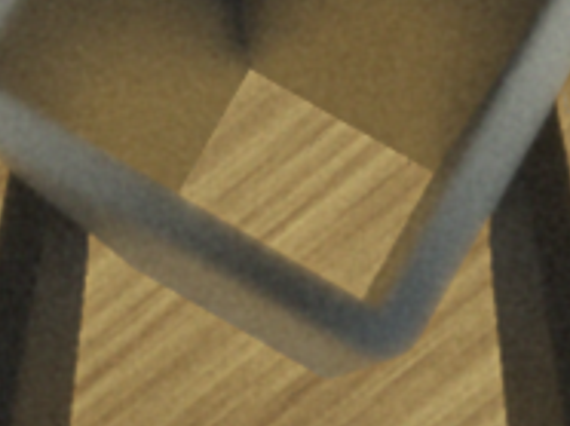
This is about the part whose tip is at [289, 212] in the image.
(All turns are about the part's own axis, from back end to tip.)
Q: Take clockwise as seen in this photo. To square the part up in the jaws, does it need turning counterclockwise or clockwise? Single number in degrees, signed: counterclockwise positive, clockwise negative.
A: 30

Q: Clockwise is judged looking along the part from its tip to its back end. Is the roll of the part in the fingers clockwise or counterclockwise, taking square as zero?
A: counterclockwise

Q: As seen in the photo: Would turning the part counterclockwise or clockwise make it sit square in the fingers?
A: counterclockwise

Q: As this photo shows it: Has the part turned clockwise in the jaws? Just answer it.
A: yes
